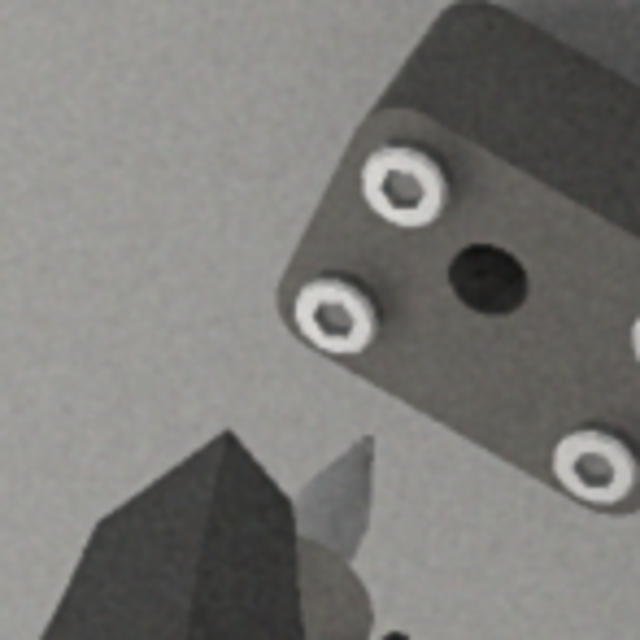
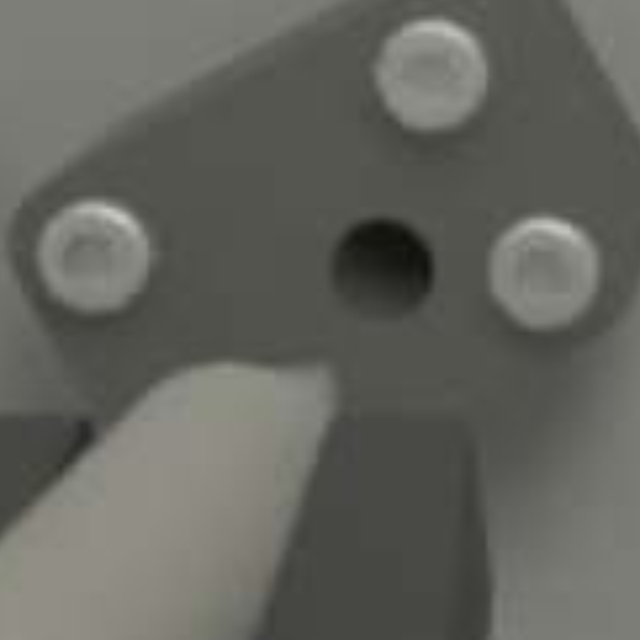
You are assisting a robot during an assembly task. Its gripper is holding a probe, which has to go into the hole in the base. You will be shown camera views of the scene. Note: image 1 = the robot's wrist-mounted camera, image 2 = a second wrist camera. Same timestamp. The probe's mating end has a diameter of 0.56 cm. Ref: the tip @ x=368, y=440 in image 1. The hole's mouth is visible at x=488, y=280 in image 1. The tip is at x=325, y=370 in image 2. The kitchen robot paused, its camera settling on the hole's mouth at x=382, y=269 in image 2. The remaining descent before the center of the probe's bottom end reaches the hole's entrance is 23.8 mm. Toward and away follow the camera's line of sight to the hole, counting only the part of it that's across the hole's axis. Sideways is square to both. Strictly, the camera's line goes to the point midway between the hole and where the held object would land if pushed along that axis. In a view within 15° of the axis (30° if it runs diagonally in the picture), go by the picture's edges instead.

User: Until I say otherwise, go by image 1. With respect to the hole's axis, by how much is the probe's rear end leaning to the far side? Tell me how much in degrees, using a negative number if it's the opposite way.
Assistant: 1.2
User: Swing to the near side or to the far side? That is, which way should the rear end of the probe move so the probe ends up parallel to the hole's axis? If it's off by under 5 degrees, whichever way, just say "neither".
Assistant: neither
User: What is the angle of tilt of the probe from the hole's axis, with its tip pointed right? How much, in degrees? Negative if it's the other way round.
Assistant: -2.7
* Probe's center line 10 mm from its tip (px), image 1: x=325, y=525
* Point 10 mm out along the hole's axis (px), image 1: x=448, y=348
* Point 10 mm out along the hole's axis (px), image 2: x=350, y=315
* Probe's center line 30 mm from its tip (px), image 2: x=155, y=572
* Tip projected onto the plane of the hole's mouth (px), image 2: x=403, y=256
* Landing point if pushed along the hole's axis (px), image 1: x=470, y=271
